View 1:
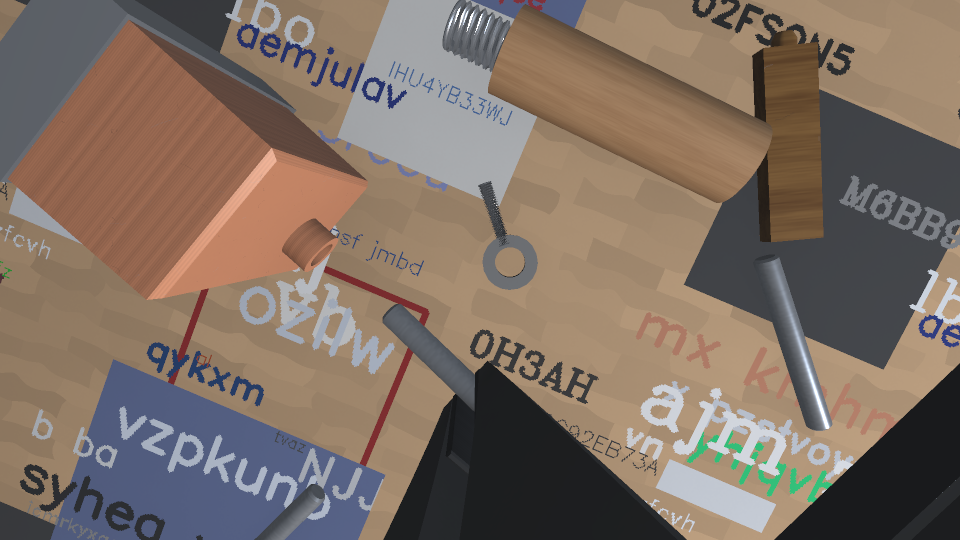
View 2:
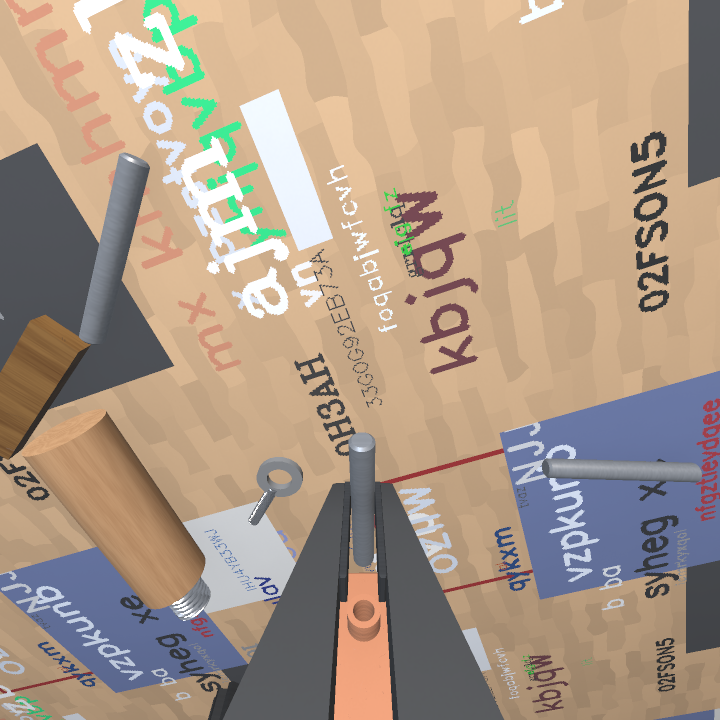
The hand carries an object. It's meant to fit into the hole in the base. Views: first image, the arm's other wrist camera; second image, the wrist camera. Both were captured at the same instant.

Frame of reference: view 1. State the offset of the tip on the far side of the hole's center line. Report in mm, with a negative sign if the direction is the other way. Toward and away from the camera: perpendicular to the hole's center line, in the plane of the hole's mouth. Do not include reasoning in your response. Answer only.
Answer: 3.4
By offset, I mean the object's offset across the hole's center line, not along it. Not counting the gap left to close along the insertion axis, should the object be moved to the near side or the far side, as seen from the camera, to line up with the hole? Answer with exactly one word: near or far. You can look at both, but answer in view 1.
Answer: near
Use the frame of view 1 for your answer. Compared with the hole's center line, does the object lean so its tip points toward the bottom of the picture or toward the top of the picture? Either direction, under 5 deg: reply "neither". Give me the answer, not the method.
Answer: neither
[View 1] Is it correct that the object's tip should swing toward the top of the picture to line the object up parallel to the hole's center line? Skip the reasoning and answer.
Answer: no
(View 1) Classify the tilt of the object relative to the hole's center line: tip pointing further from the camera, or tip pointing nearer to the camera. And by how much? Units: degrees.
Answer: further, 9 deg
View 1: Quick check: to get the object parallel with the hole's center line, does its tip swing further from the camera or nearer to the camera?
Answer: nearer
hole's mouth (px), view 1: (321, 255)
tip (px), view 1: (389, 311)
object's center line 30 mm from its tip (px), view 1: (462, 381)
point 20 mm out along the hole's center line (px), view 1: (373, 301)
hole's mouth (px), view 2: (363, 610)
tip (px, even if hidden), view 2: (363, 557)
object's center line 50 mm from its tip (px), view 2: (362, 467)
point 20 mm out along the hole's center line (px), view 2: (363, 576)
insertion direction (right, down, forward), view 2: [0.01, 0.91, 0.41]
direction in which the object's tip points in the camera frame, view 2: [0.01, 0.84, 0.55]
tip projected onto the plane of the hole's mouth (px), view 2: (363, 601)
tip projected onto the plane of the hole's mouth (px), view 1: (325, 254)
